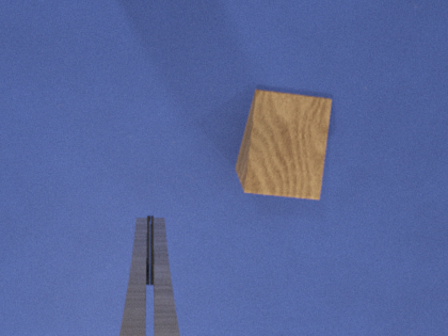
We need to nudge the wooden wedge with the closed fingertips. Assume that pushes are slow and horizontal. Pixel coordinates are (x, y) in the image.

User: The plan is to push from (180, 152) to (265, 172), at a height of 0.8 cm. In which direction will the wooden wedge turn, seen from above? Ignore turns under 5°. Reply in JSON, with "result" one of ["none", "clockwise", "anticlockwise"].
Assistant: {"result": "anticlockwise"}
